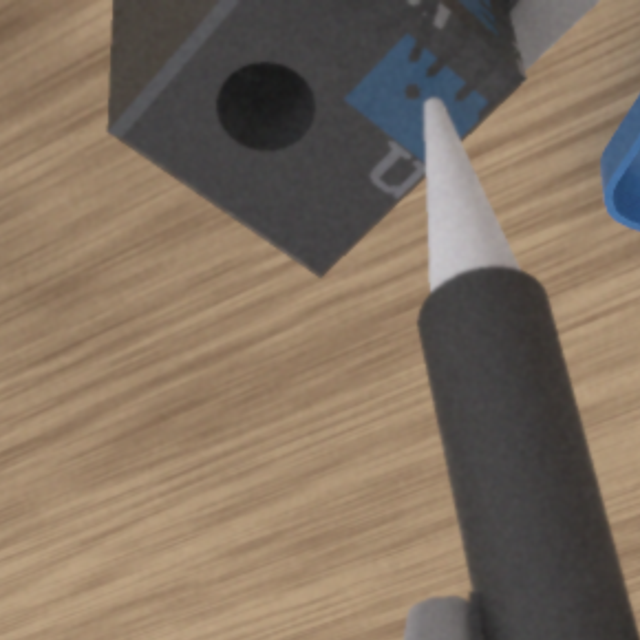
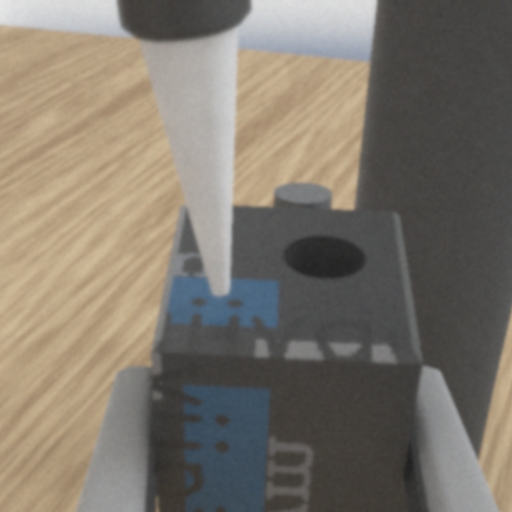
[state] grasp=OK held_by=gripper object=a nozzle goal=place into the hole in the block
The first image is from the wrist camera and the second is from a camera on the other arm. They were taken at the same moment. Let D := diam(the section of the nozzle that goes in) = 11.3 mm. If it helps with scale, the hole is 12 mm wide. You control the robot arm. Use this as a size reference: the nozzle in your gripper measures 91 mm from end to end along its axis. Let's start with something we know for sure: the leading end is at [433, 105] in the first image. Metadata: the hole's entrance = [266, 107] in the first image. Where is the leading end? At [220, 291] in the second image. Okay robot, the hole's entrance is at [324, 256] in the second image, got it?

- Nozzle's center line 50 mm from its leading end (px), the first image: [508, 422]
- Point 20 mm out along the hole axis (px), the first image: [273, 206]
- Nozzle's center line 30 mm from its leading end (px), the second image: [191, 59]
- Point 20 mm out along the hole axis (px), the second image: [336, 123]
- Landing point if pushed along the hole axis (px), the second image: [220, 308]
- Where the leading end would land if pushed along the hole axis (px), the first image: [431, 93]
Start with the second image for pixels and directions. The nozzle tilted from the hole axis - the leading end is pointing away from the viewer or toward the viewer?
Toward
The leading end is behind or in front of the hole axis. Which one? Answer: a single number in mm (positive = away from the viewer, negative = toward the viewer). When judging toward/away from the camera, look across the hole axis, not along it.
-14.5
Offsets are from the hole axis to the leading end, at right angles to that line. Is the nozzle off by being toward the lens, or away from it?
Toward the lens, 14.5 mm.
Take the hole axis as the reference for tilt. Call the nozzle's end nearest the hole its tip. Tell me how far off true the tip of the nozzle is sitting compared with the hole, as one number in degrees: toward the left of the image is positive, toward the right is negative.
-7°
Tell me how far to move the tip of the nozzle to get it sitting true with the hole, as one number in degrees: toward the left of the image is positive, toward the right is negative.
7°
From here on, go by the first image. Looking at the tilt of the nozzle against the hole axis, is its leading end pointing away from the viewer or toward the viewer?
Toward
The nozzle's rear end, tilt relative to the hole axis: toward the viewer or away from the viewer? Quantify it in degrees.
Away, 7°
